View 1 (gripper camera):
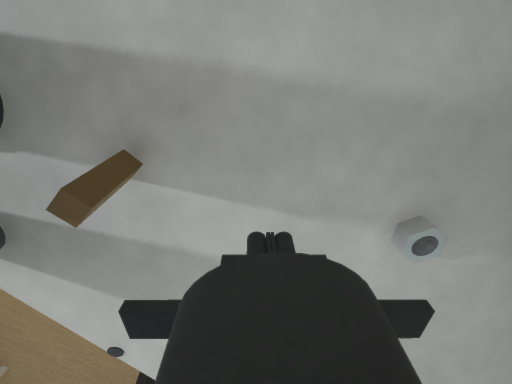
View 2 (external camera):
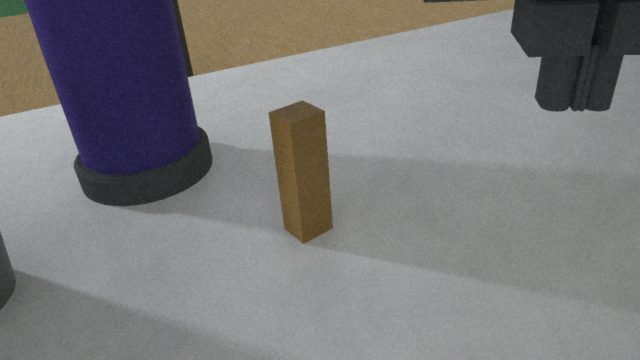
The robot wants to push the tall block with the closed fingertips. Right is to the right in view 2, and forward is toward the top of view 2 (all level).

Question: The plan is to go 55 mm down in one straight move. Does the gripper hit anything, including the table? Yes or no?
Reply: No
